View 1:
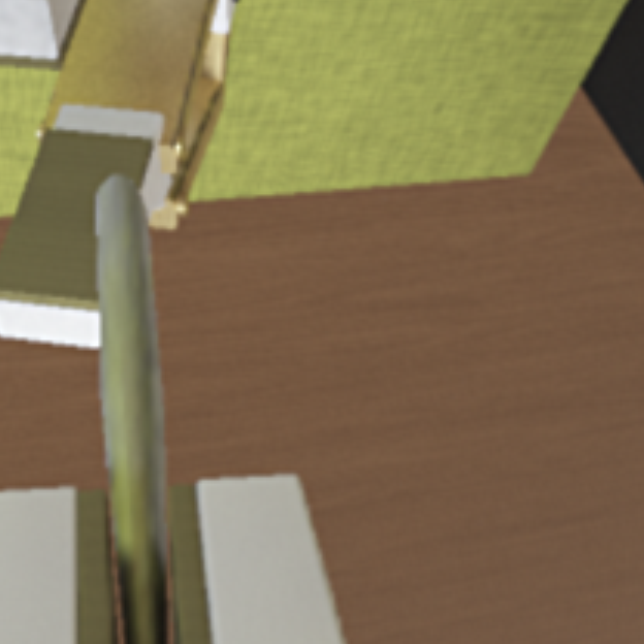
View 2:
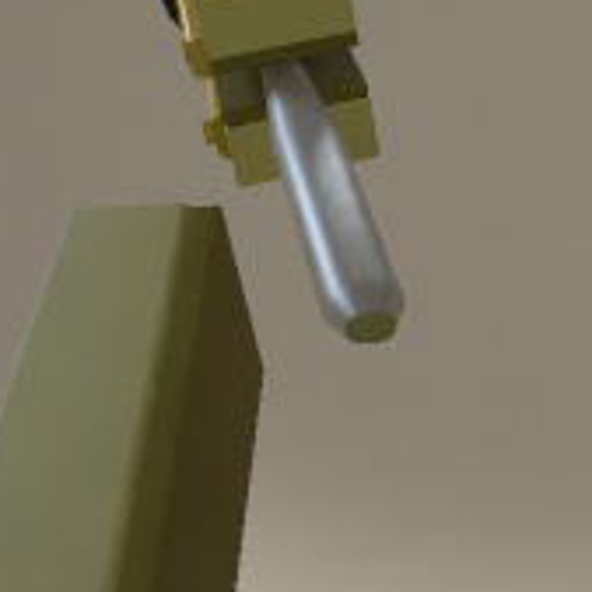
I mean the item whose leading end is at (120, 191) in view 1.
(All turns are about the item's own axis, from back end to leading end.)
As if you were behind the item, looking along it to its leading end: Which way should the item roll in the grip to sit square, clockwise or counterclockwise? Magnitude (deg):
14° clockwise
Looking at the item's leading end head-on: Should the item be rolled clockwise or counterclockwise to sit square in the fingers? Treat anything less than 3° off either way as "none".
counterclockwise
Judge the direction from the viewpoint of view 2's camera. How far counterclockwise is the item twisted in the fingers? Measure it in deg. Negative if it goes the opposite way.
-14
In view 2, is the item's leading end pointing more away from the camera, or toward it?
toward
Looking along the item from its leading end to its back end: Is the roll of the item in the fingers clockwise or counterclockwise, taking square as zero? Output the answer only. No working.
clockwise
